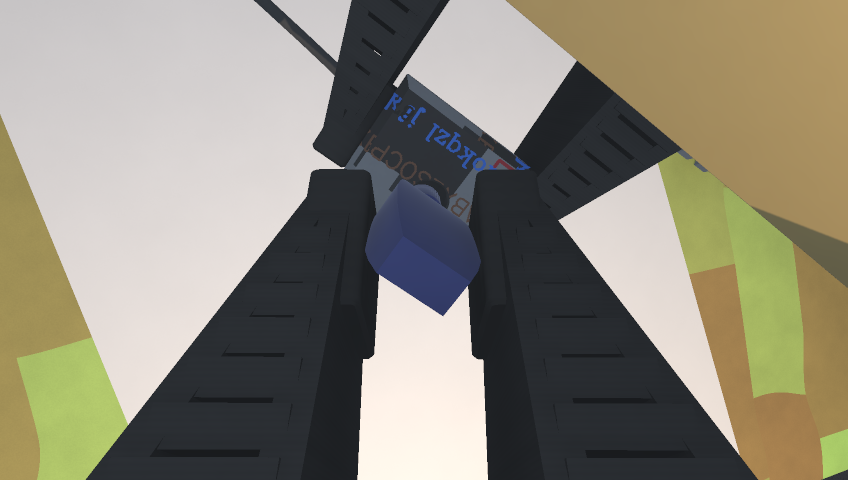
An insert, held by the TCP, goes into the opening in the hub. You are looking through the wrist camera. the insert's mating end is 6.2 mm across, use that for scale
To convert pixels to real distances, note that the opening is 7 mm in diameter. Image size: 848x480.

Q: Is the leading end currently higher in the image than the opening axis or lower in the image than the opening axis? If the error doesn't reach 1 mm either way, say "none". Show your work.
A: Leading end at (421, 202), opening at (428, 200)
Gap along the axis ≈ 7.4 mm
Pushed straight in, it lands at (421, 191)
Its miss has a component of 8.4 px up in the image
Scale that way ≈ 5.4 px/mm
Offset = 8.4 / 5.4 = 1.6 mm
Answer: Higher
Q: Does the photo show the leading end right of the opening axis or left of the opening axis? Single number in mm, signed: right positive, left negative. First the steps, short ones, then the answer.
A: Leading end at (421, 202), opening at (428, 200)
Gap along the axis ≈ 7.4 mm
Pushed straight in, it lands at (421, 191)
Its miss has a component of 6.5 px left
Scale that way ≈ 5.54 px/mm
Offset = 6.5 / 5.54 = 1.2 mm
Answer: -1.2
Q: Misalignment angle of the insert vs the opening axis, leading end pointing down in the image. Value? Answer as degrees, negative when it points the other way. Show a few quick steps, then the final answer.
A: Leading end at (421, 202)
30 mm back along its center line: (423, 264)
If it were straight, that would be at (421, 277)
The difference has a component of 13.4 px up in the image
At about 8.97 px/mm, that's 13.4 / 8.97 = 1.5 mm
Its back end leans asin(1.5 / 30) = 3° that way, so its leading end points down in the image
Answer: 3
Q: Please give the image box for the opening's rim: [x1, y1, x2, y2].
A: [408, 181, 447, 218]
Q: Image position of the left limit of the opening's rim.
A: (408, 200)
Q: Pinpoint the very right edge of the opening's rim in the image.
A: (447, 200)
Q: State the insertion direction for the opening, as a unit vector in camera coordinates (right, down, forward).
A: [0.00, -0.34, 0.94]
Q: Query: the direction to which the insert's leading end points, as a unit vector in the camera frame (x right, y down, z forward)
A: [-0.01, -0.29, 0.96]
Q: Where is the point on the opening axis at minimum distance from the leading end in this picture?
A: (428, 211)
